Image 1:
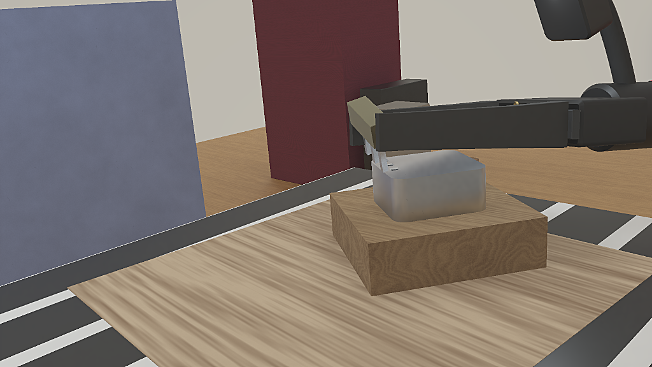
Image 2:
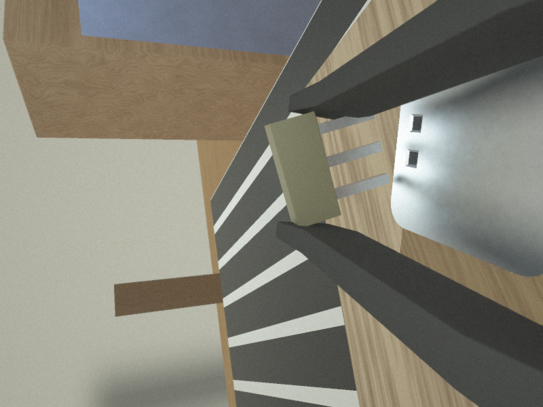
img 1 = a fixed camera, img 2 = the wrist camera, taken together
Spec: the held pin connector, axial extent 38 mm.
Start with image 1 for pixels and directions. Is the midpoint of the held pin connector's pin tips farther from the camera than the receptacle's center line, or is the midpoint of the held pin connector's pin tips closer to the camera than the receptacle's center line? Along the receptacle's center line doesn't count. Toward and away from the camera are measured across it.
Closer
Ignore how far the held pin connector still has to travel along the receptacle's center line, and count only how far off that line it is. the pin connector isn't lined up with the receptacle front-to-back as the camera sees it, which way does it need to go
back, away from the camera
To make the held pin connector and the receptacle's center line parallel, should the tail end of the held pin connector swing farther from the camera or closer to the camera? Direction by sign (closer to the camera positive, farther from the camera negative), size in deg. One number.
-20
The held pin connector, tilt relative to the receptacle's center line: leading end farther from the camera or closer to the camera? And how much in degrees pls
Farther, 20 degrees
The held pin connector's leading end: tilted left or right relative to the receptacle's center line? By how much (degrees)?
Right, 5 degrees
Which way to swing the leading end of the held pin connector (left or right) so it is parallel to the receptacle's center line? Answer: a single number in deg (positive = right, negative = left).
-5
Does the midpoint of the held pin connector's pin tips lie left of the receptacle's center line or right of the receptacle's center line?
Left
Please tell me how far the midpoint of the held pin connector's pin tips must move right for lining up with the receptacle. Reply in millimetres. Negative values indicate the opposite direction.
8.2
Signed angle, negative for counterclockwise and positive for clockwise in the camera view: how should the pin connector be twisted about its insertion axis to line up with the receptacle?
6°
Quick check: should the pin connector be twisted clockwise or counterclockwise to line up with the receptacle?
clockwise
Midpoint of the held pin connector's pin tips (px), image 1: [376, 161]
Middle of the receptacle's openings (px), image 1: [389, 164]
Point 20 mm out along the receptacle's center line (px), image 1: [387, 135]
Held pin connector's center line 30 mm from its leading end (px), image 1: [369, 121]
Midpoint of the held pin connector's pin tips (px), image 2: [379, 146]
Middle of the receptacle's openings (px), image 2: [415, 123]
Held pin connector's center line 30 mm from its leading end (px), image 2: [301, 169]
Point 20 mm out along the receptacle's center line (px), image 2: [365, 121]
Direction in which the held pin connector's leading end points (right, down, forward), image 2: [0.95, -0.29, 0.11]
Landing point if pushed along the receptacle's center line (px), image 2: [392, 146]
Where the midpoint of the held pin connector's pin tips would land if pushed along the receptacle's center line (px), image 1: [377, 170]
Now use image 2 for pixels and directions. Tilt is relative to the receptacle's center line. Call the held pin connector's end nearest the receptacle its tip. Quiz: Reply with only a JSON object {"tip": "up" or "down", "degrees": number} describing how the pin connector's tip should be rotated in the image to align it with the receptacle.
{"tip": "down", "degrees": 17}
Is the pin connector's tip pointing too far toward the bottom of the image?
No
